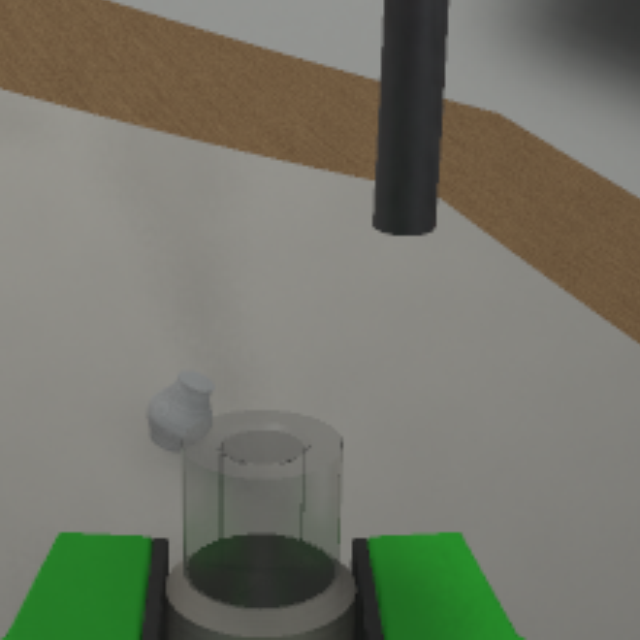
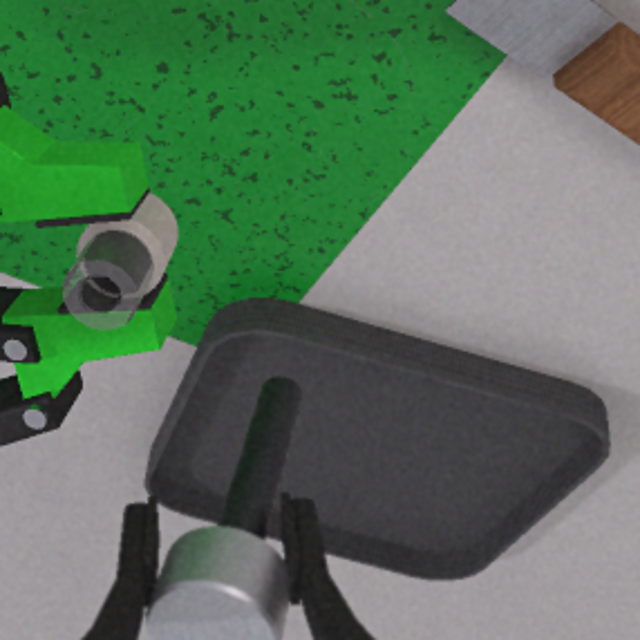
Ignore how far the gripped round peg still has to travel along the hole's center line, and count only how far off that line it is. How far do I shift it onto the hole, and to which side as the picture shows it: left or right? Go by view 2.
33 mm to the left
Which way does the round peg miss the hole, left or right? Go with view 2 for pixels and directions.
right
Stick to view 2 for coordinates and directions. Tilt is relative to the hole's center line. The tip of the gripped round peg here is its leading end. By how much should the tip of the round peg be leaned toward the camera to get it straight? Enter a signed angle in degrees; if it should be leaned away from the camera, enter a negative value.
-3°
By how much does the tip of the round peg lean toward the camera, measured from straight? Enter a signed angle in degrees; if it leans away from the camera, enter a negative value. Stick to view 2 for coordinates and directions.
3°
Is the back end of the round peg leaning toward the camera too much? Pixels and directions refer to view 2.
No
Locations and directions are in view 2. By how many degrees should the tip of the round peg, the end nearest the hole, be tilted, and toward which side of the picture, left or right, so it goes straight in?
2° to the left
